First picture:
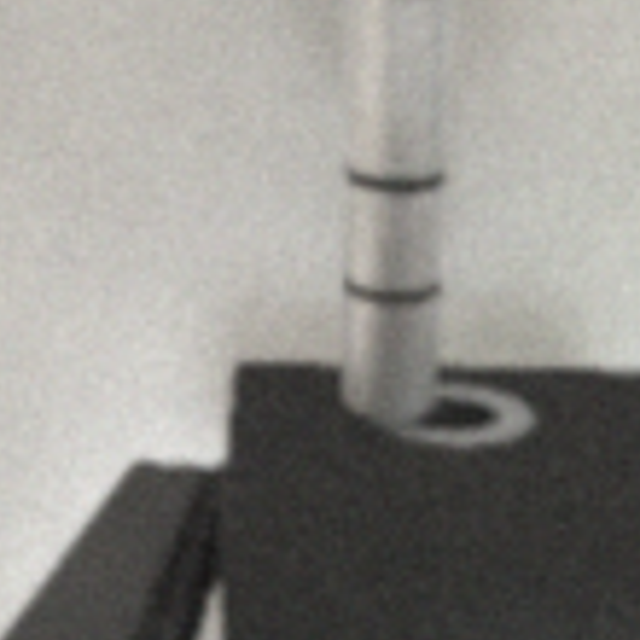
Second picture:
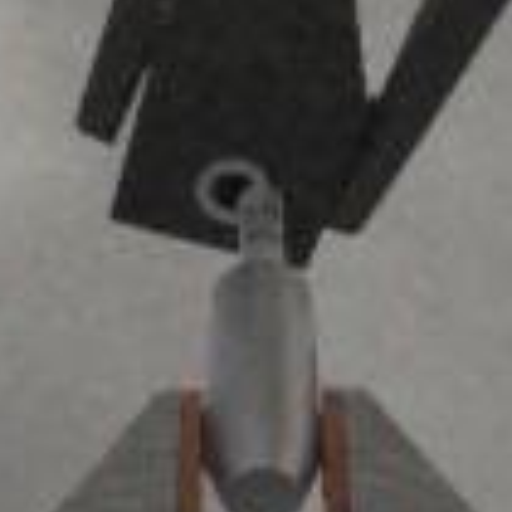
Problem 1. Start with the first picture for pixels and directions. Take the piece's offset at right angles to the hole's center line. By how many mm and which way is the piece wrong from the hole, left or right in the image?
4 mm left
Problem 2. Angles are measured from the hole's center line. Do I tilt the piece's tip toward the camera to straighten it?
Yes.
